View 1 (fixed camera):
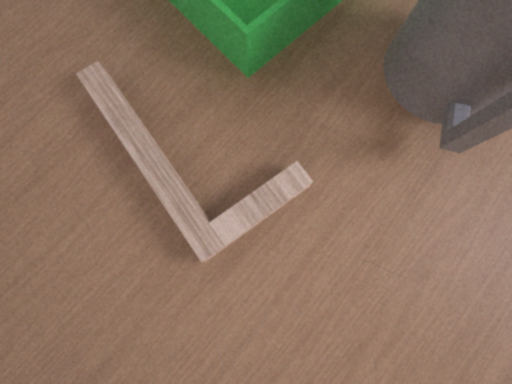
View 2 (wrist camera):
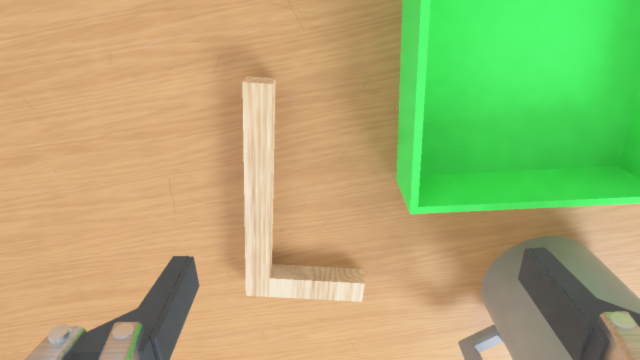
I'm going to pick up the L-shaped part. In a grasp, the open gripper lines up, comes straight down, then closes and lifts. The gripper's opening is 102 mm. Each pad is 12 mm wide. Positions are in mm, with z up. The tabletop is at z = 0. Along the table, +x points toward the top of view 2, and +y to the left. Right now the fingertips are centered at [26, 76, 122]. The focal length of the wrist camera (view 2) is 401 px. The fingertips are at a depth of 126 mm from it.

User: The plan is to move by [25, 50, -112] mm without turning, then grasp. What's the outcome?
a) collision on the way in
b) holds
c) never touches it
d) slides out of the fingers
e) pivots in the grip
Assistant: b
